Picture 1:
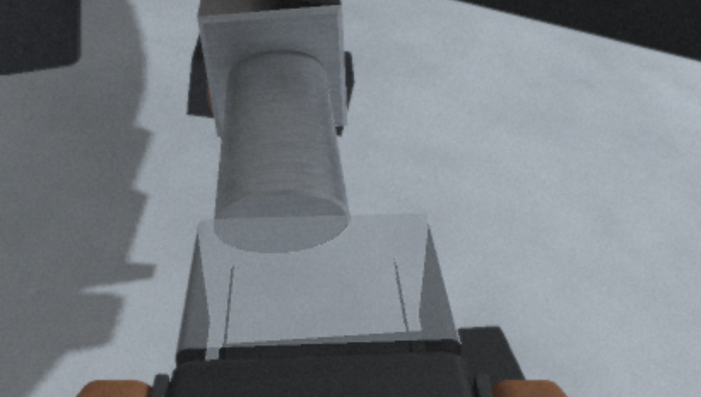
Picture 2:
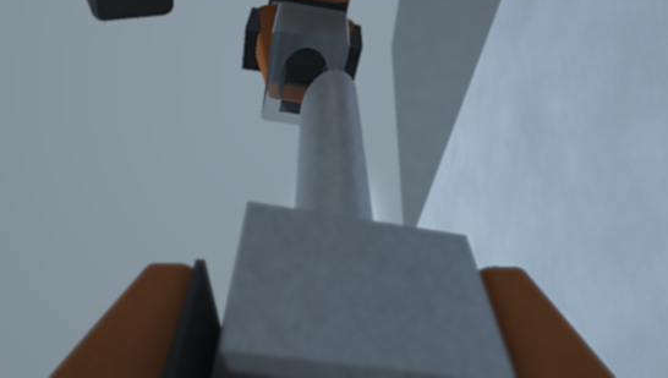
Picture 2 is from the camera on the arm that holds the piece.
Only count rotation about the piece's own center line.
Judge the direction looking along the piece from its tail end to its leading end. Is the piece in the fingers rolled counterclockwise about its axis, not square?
no
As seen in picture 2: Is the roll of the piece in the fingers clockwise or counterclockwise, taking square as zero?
clockwise
